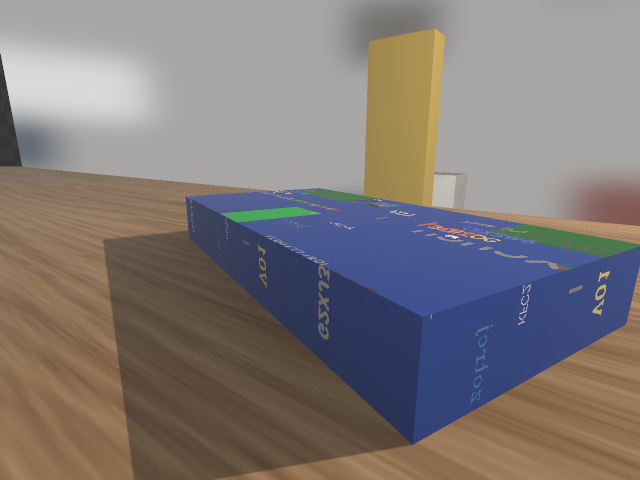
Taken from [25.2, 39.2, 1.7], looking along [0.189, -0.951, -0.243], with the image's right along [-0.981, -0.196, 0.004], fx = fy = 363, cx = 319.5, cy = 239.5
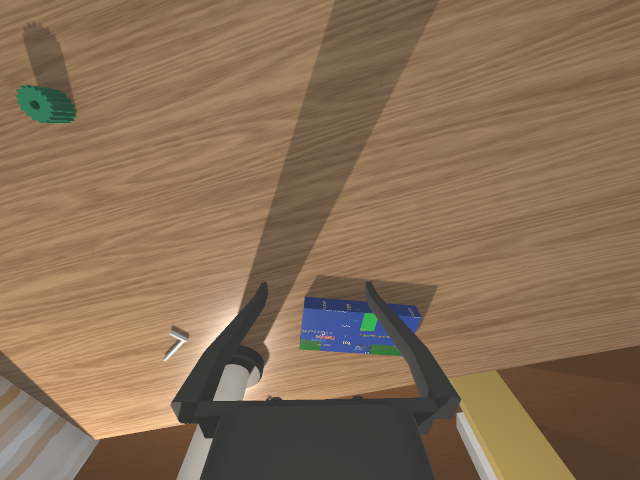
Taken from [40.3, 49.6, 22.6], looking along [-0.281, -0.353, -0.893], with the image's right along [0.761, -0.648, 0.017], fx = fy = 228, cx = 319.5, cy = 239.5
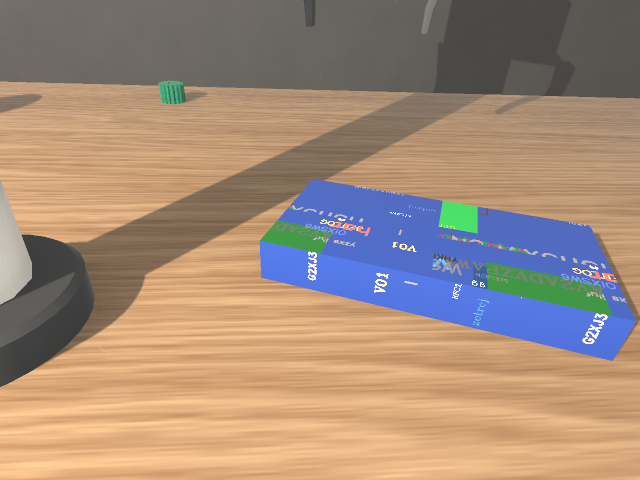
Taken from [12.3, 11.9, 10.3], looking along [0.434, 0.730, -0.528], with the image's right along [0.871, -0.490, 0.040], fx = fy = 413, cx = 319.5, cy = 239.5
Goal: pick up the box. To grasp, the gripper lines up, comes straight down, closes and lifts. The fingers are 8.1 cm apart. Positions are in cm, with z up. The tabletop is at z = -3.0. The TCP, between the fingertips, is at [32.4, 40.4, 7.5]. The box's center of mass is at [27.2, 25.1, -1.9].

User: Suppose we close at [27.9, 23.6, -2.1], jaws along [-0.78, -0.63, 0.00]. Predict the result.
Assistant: A finger hits the box on the way in.
